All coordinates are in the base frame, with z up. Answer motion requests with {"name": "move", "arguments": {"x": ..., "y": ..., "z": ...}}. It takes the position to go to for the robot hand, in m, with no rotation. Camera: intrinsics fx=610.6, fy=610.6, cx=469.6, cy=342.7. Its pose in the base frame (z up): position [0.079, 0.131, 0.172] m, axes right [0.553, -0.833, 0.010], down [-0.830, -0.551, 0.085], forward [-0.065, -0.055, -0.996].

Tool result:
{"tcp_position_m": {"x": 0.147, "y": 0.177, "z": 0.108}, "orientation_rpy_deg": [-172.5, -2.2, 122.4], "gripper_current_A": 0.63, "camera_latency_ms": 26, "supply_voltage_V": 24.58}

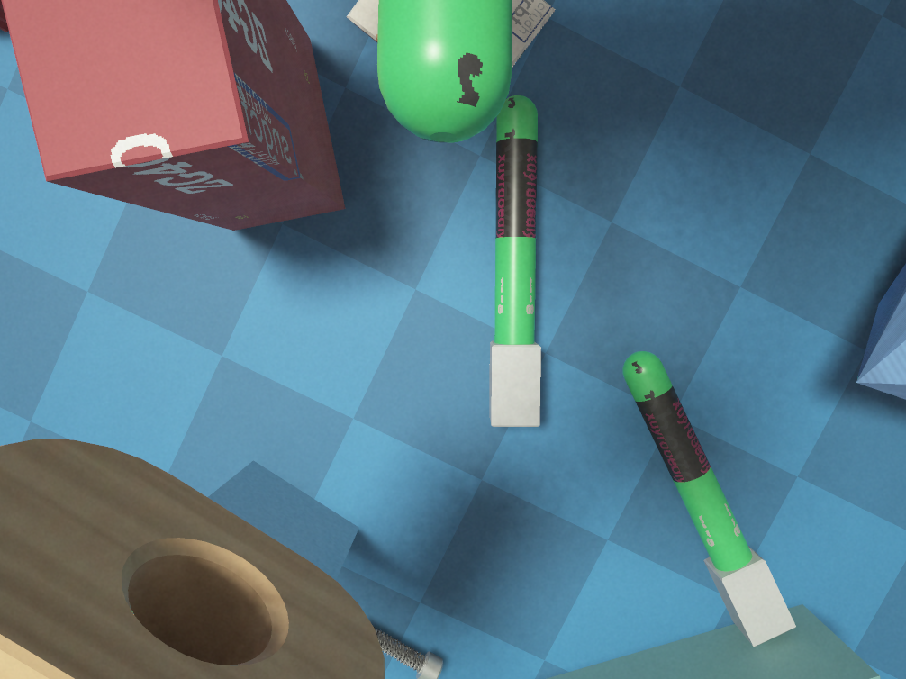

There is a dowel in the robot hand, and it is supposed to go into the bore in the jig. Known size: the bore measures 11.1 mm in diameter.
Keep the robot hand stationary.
{"name": "move", "arguments": {"x": 0.147, "y": 0.177, "z": 0.108}}
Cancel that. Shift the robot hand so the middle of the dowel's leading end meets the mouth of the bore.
{"name": "move", "arguments": {"x": 0.108, "y": 0.172, "z": 0.115}}
